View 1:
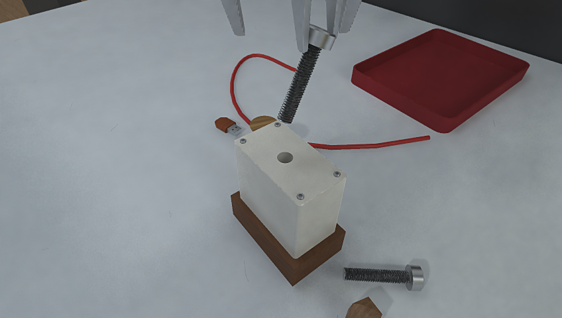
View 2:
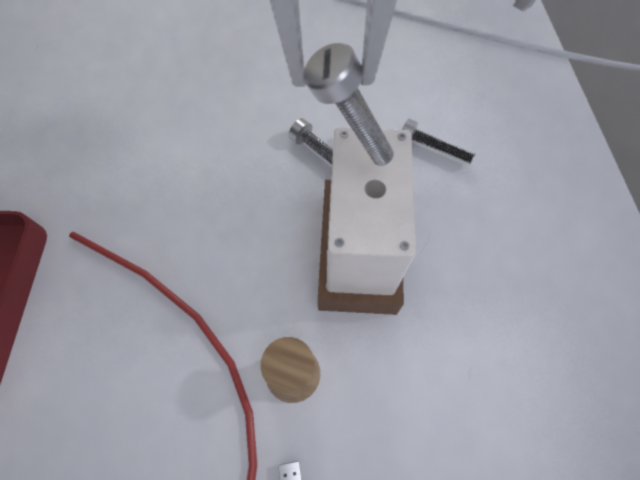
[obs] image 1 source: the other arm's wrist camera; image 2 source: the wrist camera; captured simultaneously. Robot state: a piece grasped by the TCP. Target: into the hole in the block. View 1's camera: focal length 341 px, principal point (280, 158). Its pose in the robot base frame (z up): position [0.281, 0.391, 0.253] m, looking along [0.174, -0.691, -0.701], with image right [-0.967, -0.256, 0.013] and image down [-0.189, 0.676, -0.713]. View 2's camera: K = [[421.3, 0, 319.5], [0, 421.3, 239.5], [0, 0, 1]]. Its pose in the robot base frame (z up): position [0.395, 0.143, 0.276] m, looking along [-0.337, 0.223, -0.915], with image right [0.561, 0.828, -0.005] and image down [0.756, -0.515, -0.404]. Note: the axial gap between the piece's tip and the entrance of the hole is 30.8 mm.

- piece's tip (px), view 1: (284, 120)
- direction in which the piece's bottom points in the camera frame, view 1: [-0.35, 0.83, 0.43]
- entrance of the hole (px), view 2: (375, 189)
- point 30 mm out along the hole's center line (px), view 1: (286, 123)
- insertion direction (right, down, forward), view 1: [-0.01, 0.71, 0.70]
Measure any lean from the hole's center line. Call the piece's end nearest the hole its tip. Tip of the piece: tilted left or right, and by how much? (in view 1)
Left by 19.4°
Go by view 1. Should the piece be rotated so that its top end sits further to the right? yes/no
no
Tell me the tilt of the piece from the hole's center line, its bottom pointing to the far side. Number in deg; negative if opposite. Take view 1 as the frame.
-18.0
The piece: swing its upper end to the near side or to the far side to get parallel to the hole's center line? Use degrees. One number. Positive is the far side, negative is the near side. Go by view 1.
-18.0
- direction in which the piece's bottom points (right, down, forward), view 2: [0.45, 0.37, 0.81]
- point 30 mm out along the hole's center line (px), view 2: (383, 154)
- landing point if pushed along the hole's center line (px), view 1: (283, 155)
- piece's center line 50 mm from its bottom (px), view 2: (336, 79)
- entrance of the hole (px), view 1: (285, 157)
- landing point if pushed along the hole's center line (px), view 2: (375, 192)
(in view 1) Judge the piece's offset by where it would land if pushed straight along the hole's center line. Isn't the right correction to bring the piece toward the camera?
Yes
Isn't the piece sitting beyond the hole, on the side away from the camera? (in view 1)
Yes
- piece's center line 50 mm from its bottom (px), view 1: (315, 42)
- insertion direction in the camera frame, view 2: [0.01, 0.40, 0.91]
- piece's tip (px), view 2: (383, 156)
